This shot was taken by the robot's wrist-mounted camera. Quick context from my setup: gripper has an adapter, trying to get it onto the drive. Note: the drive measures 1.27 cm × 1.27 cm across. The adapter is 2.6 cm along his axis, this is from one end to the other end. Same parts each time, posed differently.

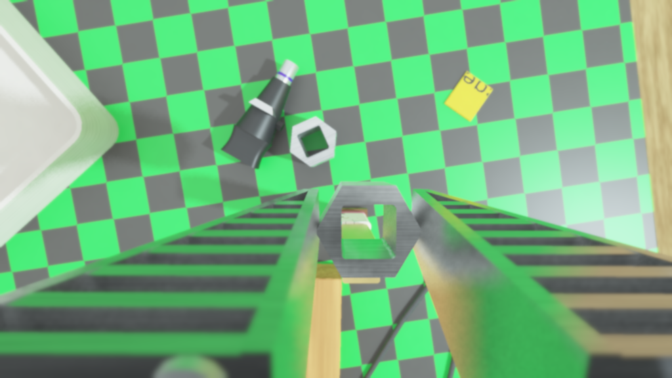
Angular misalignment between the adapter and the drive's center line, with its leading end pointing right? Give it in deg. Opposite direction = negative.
0
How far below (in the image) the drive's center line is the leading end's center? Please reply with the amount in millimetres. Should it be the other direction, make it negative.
-17.3
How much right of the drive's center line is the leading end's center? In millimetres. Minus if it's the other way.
-0.5
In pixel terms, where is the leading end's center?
(361,217)
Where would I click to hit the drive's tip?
(361,264)
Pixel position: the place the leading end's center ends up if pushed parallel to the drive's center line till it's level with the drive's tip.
(359,213)

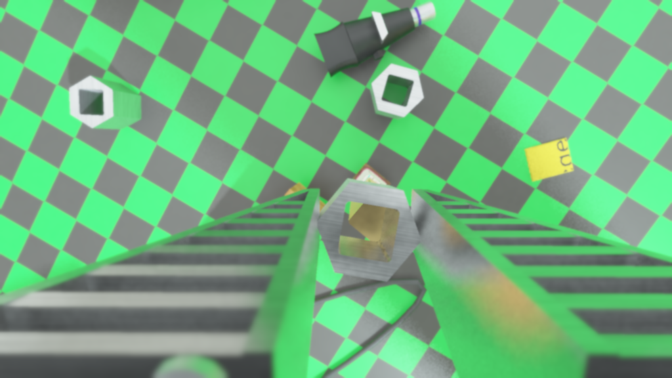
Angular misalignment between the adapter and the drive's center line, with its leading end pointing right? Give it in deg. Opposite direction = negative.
-3
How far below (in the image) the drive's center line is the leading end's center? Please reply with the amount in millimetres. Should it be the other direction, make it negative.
-1.5
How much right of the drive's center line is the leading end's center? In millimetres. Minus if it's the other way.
-4.3
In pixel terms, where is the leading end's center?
(362,217)
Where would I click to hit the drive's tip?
(375,219)
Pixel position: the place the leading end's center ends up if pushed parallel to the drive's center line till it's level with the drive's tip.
(361,214)

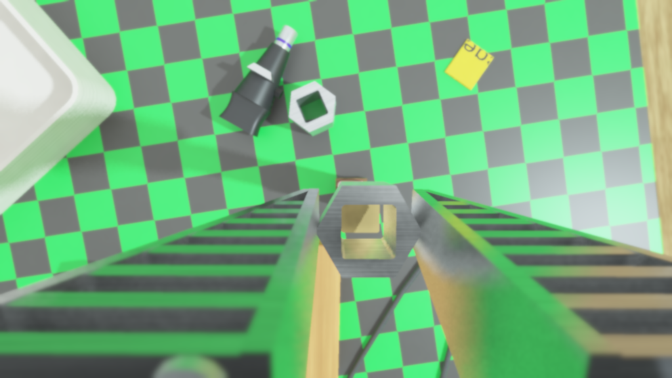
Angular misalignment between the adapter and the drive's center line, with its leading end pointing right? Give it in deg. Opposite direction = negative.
0
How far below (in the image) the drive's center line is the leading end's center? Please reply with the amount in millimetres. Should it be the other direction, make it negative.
0.0
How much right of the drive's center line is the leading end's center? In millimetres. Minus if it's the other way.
0.0
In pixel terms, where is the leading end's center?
(362,217)
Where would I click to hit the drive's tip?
(360,213)
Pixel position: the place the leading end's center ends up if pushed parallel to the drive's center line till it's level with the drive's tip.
(360,213)

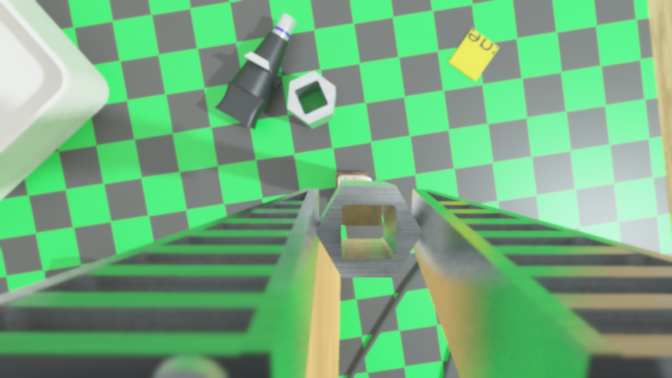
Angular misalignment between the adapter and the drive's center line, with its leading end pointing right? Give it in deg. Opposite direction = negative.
0
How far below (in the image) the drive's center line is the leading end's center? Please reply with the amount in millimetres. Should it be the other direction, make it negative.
3.3
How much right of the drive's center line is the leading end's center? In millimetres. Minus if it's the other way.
-0.1
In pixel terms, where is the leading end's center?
(362,217)
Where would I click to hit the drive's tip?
(361,205)
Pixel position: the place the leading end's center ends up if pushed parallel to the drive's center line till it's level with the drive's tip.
(361,216)

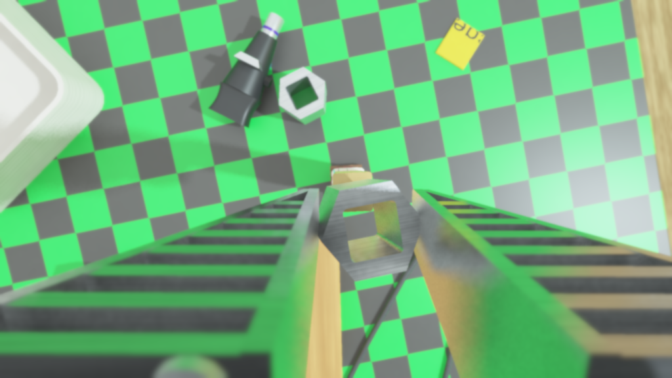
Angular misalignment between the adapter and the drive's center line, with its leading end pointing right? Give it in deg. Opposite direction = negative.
-8
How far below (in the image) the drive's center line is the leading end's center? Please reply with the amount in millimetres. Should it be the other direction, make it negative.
7.4
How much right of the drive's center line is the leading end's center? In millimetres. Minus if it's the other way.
0.0
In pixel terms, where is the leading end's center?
(353,218)
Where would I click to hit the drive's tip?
(352,192)
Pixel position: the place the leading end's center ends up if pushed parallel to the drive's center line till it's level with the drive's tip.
(352,215)

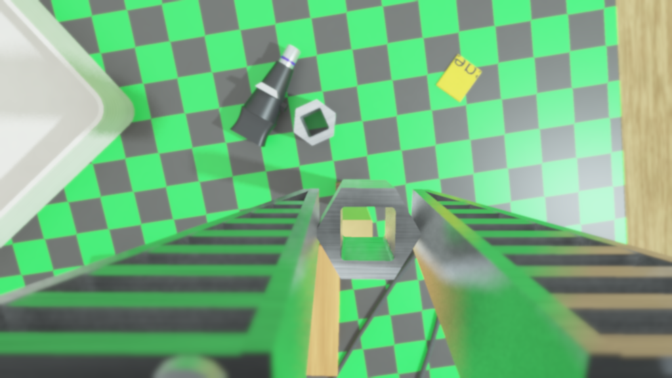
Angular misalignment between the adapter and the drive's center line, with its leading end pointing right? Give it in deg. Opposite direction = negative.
2
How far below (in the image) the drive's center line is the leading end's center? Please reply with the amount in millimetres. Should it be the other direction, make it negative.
-15.6
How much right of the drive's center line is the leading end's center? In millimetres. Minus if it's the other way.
0.6
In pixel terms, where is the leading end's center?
(363,215)
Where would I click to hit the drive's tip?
(356,235)
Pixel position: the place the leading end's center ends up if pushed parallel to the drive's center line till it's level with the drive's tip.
(358,197)

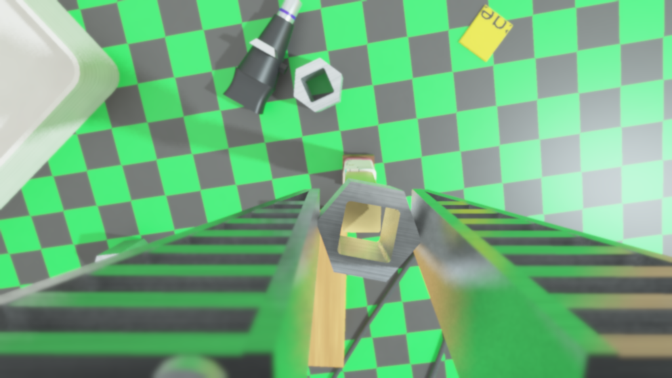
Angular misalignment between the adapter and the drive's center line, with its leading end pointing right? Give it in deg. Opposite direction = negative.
-2
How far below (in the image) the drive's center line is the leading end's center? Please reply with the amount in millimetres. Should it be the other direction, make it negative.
-1.7
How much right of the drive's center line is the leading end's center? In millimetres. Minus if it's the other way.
-0.1
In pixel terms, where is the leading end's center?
(362,217)
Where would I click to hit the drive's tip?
(361,214)
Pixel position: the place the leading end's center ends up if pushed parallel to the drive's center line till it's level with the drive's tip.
(361,209)

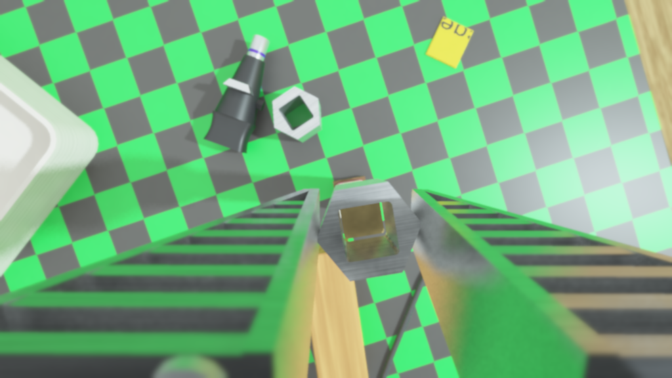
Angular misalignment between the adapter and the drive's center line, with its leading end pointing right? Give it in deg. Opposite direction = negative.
0
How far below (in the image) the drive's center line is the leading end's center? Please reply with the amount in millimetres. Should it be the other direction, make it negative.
0.0
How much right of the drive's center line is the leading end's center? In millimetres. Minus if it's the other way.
0.0
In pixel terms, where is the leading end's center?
(362,217)
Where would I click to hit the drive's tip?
(361,216)
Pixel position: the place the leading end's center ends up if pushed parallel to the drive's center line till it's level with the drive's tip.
(361,216)
